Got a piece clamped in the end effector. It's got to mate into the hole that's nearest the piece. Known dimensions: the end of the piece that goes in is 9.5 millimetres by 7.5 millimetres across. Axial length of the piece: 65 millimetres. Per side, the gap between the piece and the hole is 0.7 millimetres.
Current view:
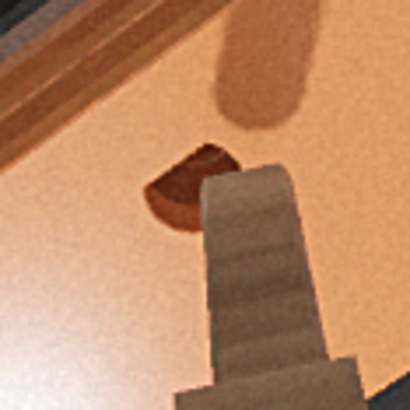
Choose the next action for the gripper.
Swing the piece's tail end 3 deg farther from the camera, pivoting on its tip. Roll it 26 deg counterclockwise, as seen from its tail end. Shift the piece 5.4 mm left and 3.2 mm farther from the camera. Then push it straight in.
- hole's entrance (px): [194, 187]
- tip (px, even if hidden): [247, 191]
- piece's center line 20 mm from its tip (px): [259, 284]
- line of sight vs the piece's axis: 25 deg
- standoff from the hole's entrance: 7.9 mm
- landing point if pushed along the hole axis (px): [243, 156]
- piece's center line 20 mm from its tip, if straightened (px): [259, 295]
